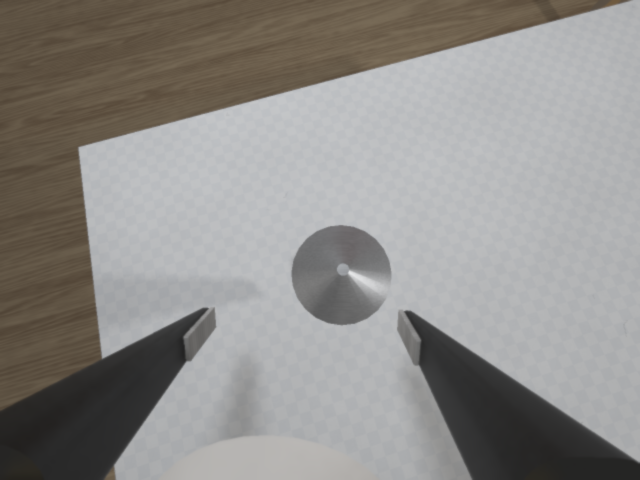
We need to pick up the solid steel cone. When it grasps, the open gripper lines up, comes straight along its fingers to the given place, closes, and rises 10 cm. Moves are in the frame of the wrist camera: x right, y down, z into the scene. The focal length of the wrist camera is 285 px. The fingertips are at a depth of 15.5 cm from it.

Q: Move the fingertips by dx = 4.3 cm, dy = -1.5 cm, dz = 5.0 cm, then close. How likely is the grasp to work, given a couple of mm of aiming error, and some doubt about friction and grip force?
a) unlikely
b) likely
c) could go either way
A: a

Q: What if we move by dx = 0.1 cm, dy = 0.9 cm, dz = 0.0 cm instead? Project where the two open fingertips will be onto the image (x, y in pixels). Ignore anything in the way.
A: (218, 332) and (399, 335)

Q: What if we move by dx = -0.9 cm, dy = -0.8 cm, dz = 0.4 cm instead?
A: (202, 300) and (378, 303)
